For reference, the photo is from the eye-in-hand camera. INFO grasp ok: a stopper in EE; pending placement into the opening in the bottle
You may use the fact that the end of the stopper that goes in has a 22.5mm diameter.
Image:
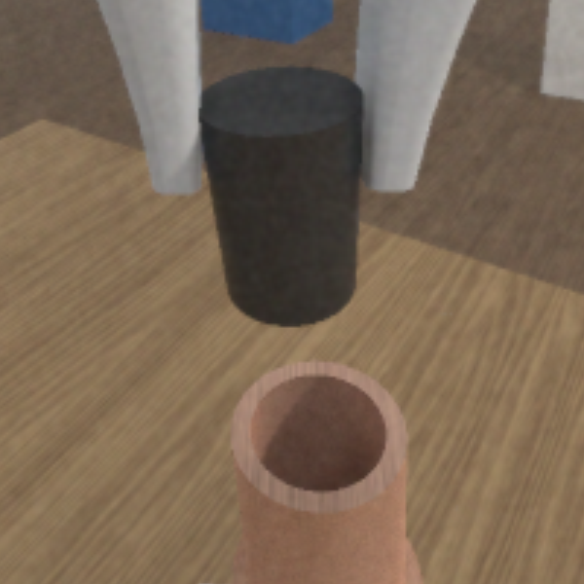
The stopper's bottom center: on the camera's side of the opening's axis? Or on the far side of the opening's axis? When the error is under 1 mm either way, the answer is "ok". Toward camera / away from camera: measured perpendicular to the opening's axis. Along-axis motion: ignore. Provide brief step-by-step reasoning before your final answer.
Bottom at (290, 280), opening at (317, 428)
Gap along the axis ≈ 27.6 mm
Pushed straight in, it lands at (299, 404)
Its miss has a component of 24.0 px away from the camera
Scale that way ≈ 4.83 px/mm
Offset = 24.0 / 4.83 = 5.0 mm
So: Far side
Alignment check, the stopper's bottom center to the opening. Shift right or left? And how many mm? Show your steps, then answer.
Bottom at (290, 280), opening at (317, 428)
Gap along the axis ≈ 27.6 mm
Pushed straight in, it lands at (299, 404)
Its miss has a component of 16.6 px left
Scale that way ≈ 5.74 px/mm
Offset = 16.6 / 5.74 = 2.9 mm
So: Right, 2.9 mm
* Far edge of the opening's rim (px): (313, 374)
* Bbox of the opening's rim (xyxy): [250, 375, 386, 491]
